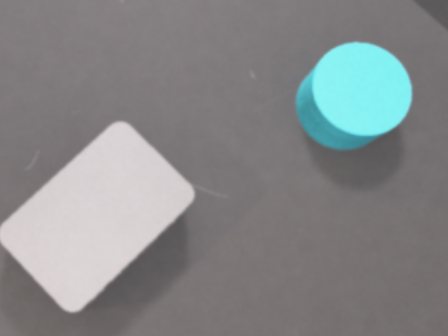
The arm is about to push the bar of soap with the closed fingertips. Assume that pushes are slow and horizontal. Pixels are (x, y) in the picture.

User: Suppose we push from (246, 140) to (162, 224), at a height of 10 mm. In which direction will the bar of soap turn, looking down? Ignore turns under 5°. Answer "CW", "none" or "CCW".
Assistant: CW
